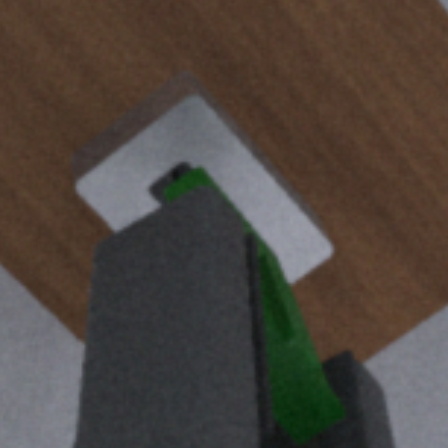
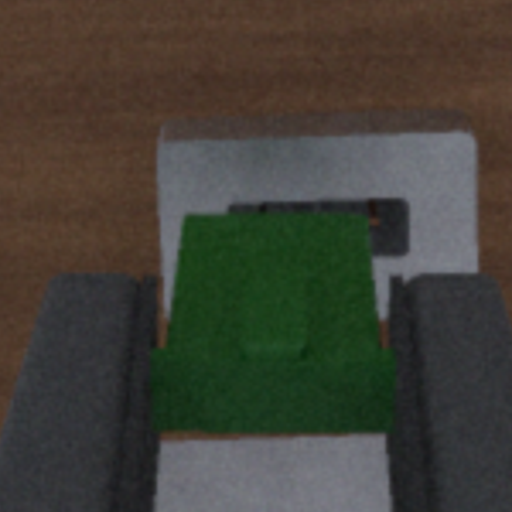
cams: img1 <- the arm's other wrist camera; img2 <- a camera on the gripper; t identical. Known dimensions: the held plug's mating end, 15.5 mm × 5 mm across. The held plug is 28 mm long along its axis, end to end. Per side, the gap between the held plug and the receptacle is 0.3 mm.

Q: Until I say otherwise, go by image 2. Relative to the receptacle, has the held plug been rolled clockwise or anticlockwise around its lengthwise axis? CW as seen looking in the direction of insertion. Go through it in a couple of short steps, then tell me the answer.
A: Across its tip, its midline runs from [182, 240] to [367, 240]
Matched to the receptacle, that would run from [183, 243] to [367, 237]
So it's rolled about 2° clockwise
Answer: clockwise
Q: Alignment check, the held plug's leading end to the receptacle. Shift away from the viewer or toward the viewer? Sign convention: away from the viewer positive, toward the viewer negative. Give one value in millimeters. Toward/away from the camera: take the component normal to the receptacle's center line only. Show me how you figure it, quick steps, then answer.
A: Image 2: tip at [275, 240], receptacle at [318, 230]
Image 1: tip at [221, 223], receptacle at [207, 219]
Let g be the gap along the axis, d the offset away from image 2's camera, and s the offset to the right in image 2
s ≈ -3.7 mm
In image 2 it looks 0.7 mm out along the axis: 0.38 g + 0.92 d + 0.03 s = 0.7
In image 1 it looks 0.9 mm out along the axis: 0.54 g + 0.28 d + 0.79 s = 0.9
Solving: g = 8.4 mm, d = -2.6 mm
Answer: 2.6
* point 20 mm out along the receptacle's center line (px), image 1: [241, 318]
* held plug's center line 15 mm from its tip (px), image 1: [248, 300]
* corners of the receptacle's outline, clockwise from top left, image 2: [226, 203], [408, 197], [410, 256], [228, 262]
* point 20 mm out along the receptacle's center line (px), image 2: [322, 329]
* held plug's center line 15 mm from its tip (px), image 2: [274, 317]
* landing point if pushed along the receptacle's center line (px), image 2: [275, 202]
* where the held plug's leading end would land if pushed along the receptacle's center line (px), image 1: [207, 184]
